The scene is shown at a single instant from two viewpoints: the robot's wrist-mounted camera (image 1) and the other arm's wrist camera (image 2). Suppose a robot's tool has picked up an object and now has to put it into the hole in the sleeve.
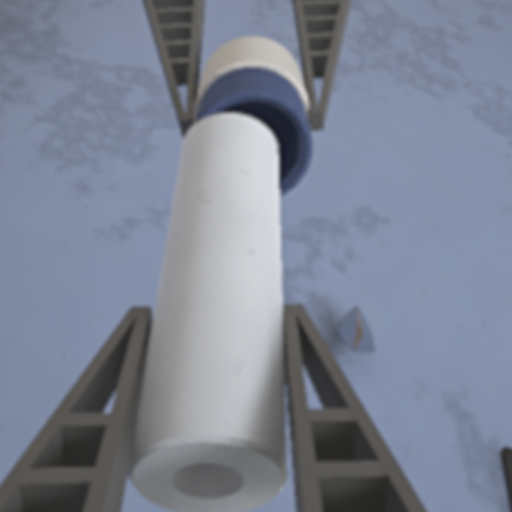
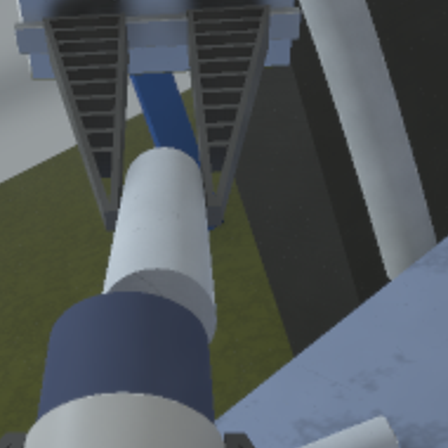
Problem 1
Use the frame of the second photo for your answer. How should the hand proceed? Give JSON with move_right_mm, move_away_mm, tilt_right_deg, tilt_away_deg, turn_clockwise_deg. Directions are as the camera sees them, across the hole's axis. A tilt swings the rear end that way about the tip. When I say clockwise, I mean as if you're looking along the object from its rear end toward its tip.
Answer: {"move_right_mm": -6.0, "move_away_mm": 2.0, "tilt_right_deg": -2, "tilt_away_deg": -16, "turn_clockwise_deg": 0}
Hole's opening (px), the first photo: (252, 149)
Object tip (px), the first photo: (229, 152)
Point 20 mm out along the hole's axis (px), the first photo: (252, 181)
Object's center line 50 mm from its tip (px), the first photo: (219, 307)
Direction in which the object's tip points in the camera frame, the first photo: [-0.01, -0.56, 0.83]
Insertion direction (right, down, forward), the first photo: [-0.03, -0.31, 0.95]
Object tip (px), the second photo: (157, 320)
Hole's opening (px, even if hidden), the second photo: (129, 345)
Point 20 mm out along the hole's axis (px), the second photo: (131, 279)
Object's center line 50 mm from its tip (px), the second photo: (162, 225)
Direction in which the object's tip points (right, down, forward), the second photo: [-0.03, 0.39, -0.92]
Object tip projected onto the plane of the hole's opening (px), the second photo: (157, 340)
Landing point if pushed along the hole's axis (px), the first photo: (230, 144)
